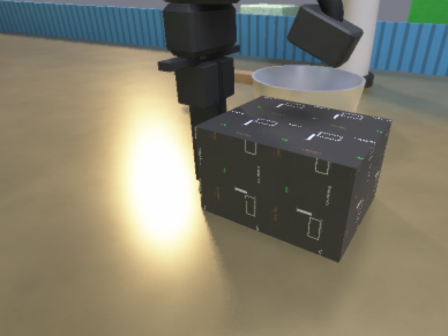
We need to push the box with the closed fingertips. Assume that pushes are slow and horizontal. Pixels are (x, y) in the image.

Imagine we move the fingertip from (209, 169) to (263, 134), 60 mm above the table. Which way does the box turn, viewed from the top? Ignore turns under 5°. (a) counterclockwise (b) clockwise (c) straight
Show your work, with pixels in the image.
In the image, it goes mostly right.
The center of mass is at (294, 165). Projected to the push's height, it's at (296, 137).
The push's line passes above the center of mass.
Pushing right, above the center of mass, turns it clockwise.
Answer: b
